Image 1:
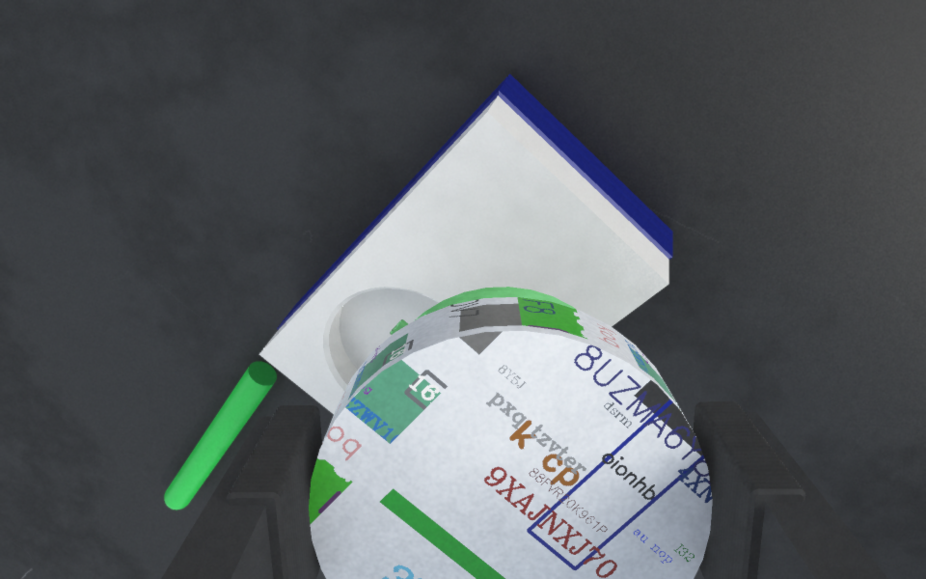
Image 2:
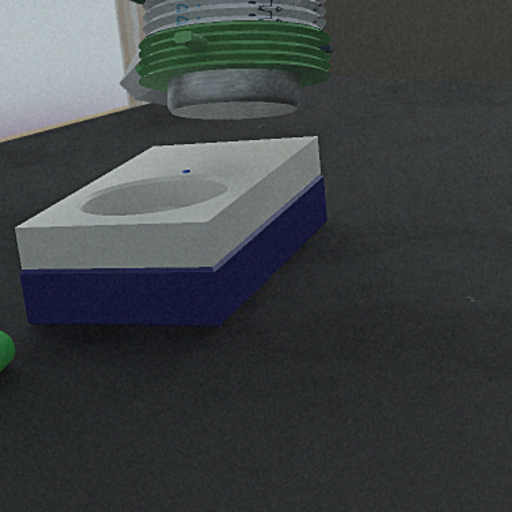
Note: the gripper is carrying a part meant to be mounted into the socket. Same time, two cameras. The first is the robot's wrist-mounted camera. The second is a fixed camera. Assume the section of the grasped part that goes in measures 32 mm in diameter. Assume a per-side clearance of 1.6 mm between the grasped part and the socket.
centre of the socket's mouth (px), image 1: (401, 359)
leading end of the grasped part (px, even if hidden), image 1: (500, 388)
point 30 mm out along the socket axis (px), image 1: (355, 450)
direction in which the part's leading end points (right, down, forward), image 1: [0.02, -0.29, 0.96]
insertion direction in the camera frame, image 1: [0.23, -0.50, 0.84]
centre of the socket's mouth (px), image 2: (153, 194)
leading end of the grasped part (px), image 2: (233, 110)
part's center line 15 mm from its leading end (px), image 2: (233, 48)
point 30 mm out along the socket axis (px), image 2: (136, 67)
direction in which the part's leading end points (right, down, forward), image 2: [0.01, 1.00, 0.05]
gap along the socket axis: 14 mm
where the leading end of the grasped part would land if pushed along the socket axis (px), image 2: (239, 169)
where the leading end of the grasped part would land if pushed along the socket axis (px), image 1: (512, 347)
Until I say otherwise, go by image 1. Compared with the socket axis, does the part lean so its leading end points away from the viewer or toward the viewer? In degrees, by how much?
17° away
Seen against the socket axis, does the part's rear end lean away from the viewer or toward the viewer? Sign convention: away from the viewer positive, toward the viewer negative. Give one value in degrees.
-17
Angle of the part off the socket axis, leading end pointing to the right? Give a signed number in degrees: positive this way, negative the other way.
-7
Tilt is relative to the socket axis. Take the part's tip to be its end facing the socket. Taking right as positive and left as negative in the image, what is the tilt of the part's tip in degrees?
-7°
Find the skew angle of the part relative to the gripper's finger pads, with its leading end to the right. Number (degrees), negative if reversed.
0
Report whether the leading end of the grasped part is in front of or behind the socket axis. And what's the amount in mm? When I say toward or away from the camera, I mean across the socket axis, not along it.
15 mm in front
